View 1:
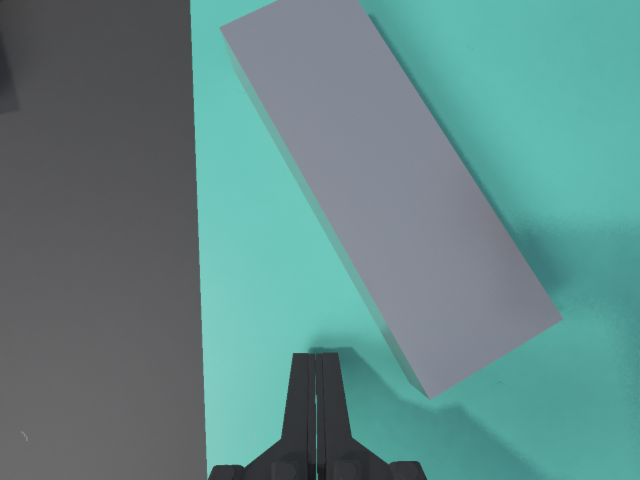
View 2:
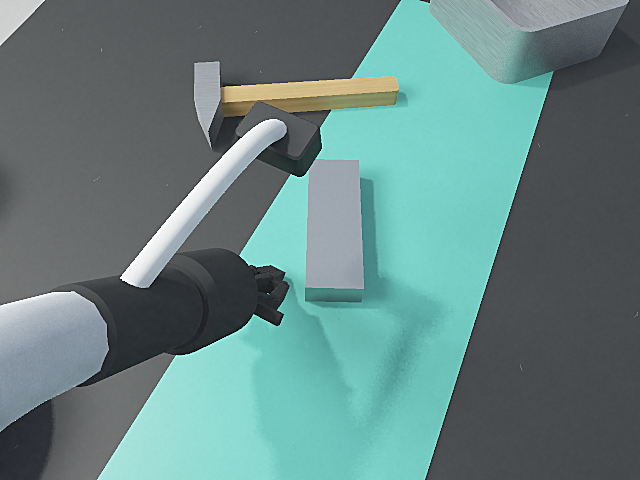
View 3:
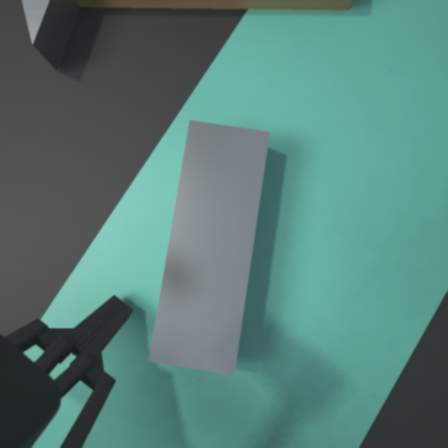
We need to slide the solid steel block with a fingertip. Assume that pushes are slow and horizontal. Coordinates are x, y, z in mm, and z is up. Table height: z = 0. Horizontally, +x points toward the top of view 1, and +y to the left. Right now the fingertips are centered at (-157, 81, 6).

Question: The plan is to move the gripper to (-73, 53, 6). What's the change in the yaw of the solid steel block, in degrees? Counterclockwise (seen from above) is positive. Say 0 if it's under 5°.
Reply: 20
